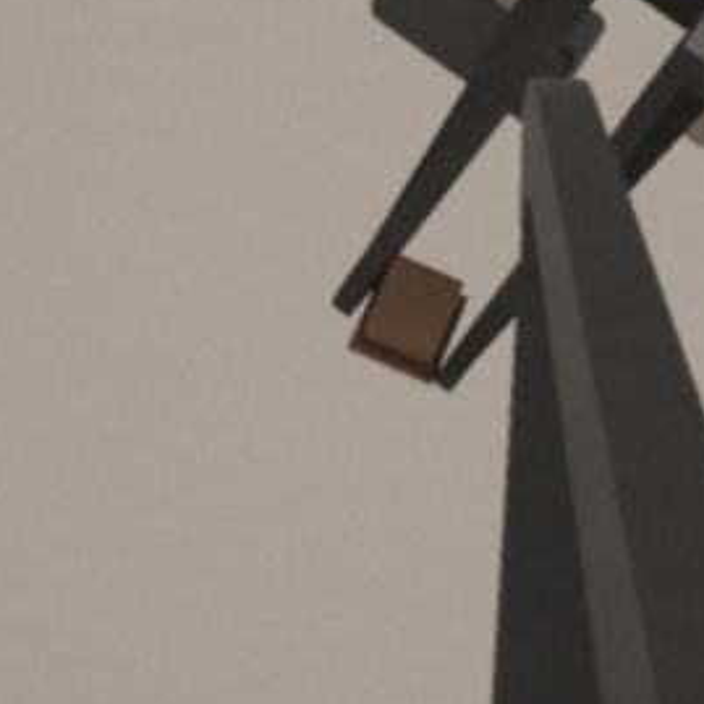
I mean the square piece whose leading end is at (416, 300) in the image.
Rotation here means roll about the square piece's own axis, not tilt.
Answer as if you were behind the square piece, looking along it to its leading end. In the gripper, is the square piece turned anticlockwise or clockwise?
Clockwise
